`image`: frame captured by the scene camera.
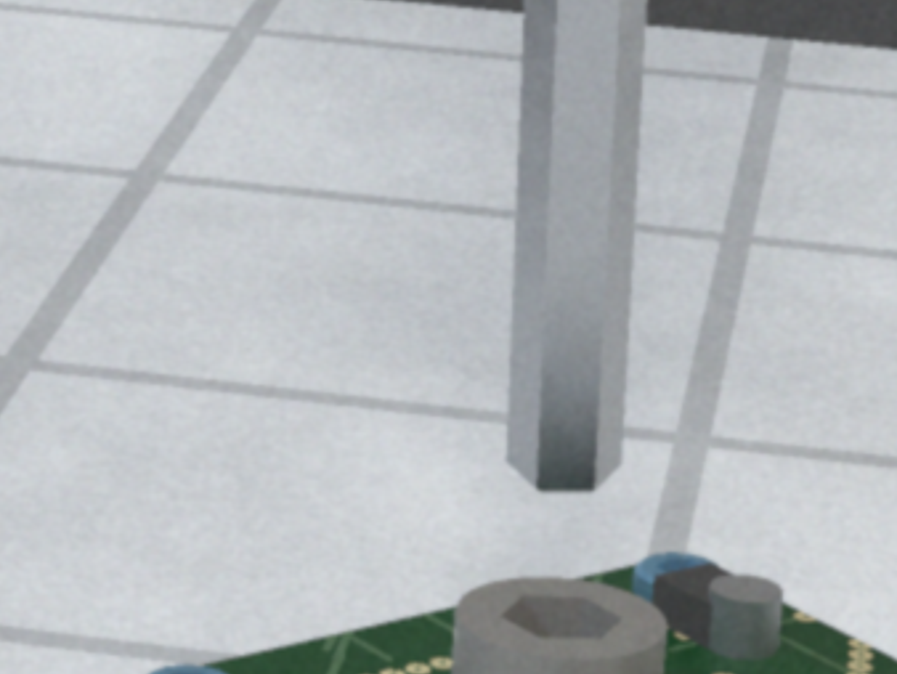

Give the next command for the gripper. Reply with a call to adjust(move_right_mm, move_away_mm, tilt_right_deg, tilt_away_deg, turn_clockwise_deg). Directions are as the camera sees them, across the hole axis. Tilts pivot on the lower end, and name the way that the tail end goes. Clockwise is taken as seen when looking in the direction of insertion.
adjust(0.6, -0.4, 2, 13, -7)
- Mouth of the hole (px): (561, 617)
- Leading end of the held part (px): (563, 468)
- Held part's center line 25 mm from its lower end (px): (582, 71)
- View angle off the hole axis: 67.7°
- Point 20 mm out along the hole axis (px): (589, 278)
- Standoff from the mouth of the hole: 8.7 mm
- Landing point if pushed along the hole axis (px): (551, 613)
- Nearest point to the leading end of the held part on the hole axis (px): (573, 471)
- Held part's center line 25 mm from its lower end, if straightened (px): (599, 34)
